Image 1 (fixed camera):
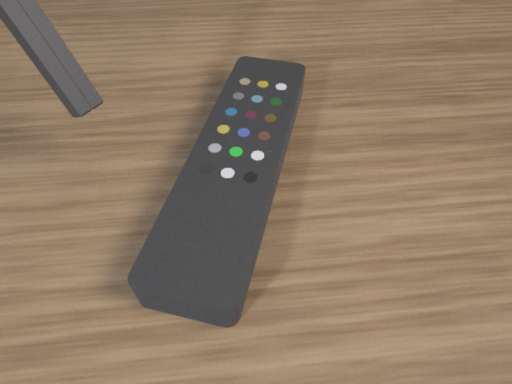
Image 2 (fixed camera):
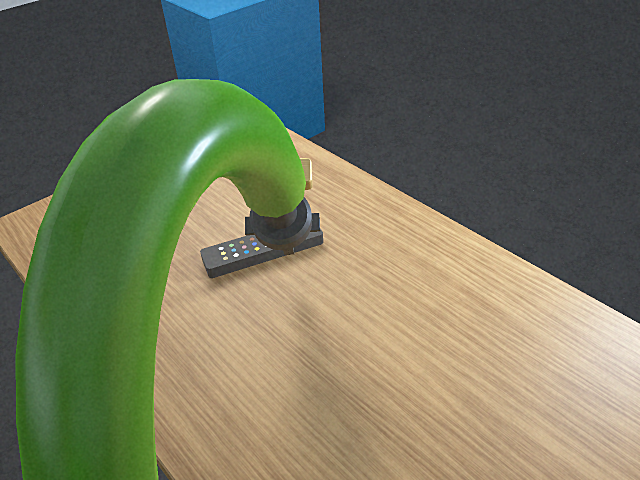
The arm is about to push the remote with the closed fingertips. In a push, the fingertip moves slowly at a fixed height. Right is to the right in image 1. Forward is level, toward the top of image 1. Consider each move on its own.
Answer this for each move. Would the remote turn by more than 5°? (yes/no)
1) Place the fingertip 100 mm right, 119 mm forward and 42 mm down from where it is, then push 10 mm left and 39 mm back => no
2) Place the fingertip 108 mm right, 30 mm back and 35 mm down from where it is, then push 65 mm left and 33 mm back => yes
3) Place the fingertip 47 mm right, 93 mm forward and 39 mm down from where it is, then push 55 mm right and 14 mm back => yes
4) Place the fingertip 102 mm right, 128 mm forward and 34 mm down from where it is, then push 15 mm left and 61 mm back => no
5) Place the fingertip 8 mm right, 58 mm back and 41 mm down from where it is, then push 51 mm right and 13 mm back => yes
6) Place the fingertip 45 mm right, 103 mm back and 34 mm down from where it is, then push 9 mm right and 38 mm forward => no
